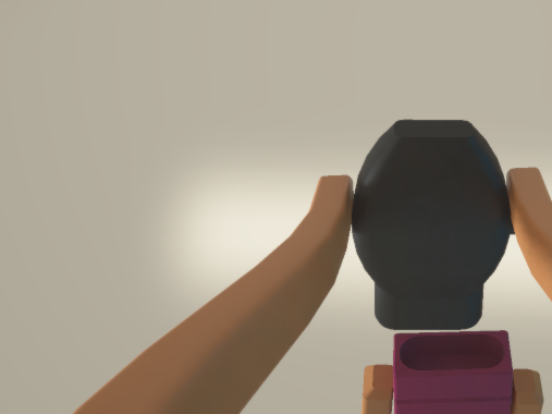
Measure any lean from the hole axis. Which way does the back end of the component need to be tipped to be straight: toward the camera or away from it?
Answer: The back end needs to be tipped toward the camera.

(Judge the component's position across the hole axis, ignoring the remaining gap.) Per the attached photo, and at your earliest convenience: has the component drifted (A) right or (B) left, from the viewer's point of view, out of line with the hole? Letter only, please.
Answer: B

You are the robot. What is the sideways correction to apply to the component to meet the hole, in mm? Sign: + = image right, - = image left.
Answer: +5 mm

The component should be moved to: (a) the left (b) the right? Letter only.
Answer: b

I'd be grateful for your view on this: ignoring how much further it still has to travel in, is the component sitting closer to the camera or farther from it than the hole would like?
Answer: closer

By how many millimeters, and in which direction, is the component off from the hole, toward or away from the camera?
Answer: 1 mm toward the camera

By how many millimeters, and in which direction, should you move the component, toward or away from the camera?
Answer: 1 mm away from the camera
